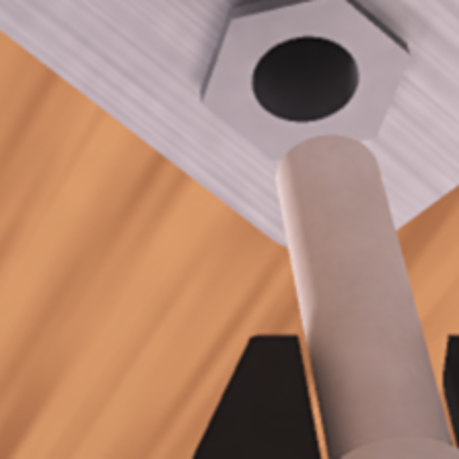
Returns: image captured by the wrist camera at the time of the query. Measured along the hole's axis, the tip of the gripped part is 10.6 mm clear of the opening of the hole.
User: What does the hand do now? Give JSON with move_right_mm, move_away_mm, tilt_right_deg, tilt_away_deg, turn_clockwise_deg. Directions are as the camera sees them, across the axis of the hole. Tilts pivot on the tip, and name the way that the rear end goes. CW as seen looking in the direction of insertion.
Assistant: {"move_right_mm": -0.1, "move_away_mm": 0.1, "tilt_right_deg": 0, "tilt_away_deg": 0, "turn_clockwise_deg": 0}
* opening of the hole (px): [305, 79]
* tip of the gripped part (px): [327, 175]
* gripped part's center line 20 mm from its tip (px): [379, 404]
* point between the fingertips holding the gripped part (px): [369, 356]
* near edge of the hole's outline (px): [296, 37]
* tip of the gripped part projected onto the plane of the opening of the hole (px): [306, 79]
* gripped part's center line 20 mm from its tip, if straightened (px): [378, 405]
